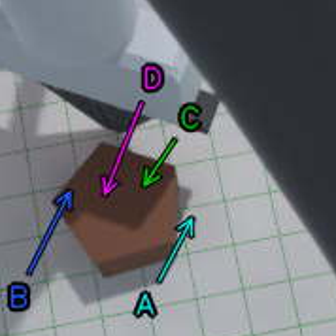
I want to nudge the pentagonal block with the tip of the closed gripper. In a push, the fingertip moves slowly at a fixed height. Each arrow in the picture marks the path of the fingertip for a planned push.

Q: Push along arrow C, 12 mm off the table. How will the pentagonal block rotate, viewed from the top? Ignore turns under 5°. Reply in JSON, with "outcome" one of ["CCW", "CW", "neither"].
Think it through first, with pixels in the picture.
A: The push goes from (174, 139) to (144, 185).
In the picture, it goes mostly down.
The center of mass is at (123, 211).
The push's line passes through the center of mass.
Pushing down, through the center of mass, slides it with almost no turn.
Answer: {"outcome": "neither"}
